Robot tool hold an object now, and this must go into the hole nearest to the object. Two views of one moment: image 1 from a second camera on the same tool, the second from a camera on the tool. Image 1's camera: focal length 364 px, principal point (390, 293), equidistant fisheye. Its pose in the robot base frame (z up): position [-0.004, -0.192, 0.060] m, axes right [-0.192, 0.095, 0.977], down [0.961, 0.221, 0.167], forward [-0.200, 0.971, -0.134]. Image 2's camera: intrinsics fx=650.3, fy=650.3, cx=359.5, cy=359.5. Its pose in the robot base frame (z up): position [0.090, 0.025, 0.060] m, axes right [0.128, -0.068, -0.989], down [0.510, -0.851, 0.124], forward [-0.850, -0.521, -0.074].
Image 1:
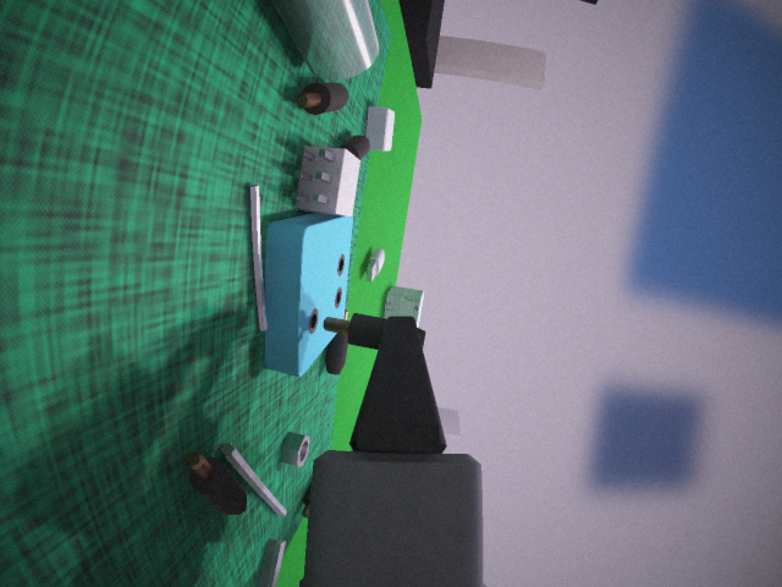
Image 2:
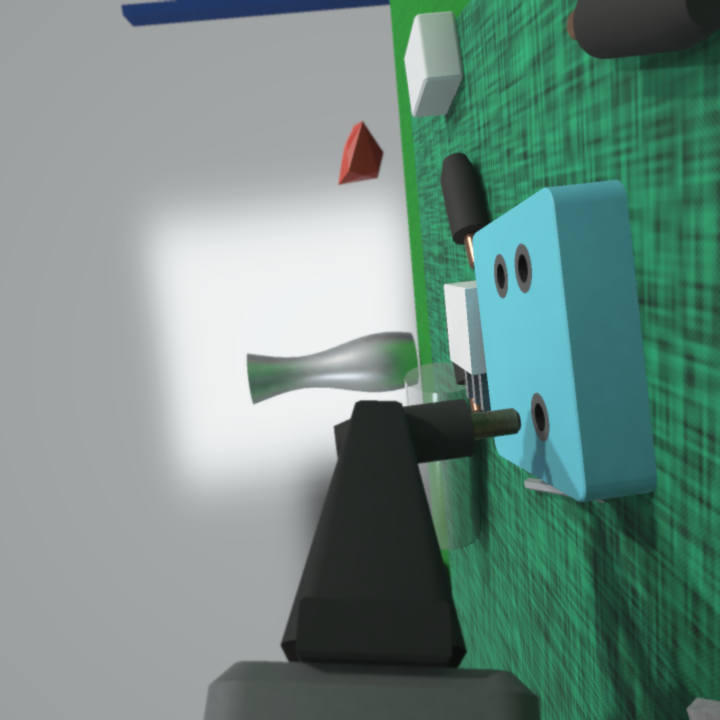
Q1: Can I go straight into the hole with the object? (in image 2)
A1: Yes. It's lined up and straight, so guide it straight in.

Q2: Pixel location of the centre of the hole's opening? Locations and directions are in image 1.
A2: (313, 321)

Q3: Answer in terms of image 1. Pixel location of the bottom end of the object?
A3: (324, 323)

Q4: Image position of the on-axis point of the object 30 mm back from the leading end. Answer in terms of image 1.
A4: (401, 337)

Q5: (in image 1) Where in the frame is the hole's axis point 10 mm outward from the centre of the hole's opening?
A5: (338, 326)

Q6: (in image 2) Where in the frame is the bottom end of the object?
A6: (518, 420)

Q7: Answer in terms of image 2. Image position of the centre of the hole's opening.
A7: (539, 417)

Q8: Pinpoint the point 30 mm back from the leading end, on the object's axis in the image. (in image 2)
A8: (376, 439)

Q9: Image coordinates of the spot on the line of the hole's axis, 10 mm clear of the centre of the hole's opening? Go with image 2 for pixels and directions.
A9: (493, 423)

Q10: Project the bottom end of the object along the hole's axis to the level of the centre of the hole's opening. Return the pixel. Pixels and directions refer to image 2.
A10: (539, 417)

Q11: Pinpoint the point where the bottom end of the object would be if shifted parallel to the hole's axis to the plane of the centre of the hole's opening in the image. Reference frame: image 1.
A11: (313, 320)
